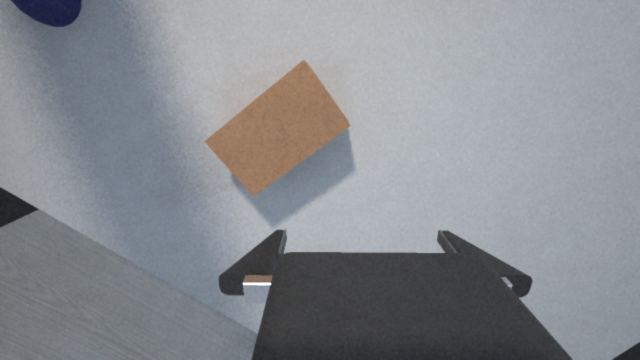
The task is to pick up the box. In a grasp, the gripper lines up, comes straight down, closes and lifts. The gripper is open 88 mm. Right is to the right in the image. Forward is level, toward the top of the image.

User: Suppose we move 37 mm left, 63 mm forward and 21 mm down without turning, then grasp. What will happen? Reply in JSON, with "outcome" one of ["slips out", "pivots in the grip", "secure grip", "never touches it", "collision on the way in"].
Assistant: {"outcome": "secure grip"}

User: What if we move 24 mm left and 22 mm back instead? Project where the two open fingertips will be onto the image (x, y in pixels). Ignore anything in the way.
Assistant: (249, 264) and (393, 265)

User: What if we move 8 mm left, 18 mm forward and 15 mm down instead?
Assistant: (275, 196) and (419, 197)

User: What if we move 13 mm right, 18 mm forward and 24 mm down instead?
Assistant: (310, 191) and (448, 191)

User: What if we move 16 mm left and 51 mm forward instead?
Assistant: (252, 149) and (420, 149)
